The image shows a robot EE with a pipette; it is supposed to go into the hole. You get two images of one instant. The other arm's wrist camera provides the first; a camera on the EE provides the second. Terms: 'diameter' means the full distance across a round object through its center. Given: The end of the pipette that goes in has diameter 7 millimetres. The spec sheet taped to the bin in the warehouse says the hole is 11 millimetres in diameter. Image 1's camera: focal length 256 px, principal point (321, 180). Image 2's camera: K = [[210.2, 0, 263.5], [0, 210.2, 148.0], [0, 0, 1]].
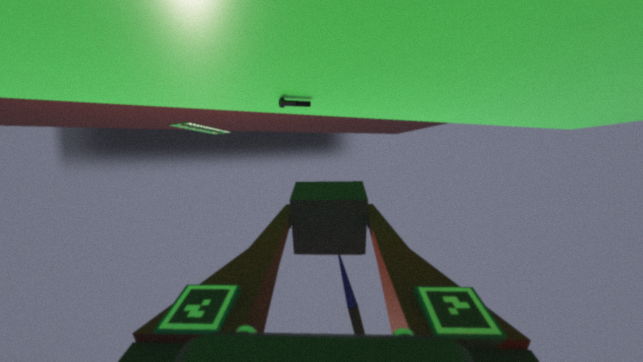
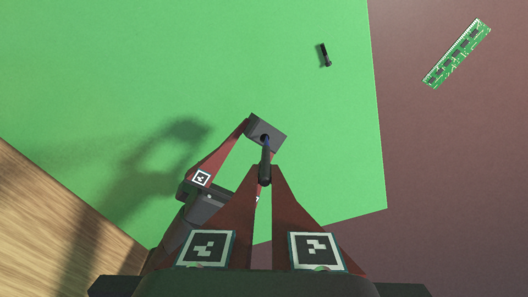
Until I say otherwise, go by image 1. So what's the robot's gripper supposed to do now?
Swing the pipette's back end 14° left and 12° away from the camera, pivoting on its tip. Shift the pipette 3.0 mm left and 3.9 mm towards the camera. Then push it straight in.
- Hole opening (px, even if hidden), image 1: (334, 247)
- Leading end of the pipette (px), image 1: (339, 254)
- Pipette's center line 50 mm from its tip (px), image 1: (356, 323)
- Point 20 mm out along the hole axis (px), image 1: (334, 273)
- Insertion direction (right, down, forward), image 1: [-0.03, -0.93, -0.38]
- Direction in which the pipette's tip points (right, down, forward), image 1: [-0.25, -0.96, -0.16]
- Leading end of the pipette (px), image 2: (266, 136)
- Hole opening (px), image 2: (264, 138)
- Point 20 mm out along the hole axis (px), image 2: (270, 143)
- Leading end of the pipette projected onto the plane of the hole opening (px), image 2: (264, 134)
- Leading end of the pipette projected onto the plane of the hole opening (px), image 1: (339, 243)

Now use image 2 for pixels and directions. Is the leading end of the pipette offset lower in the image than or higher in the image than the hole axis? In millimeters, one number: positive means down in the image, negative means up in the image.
-4.9
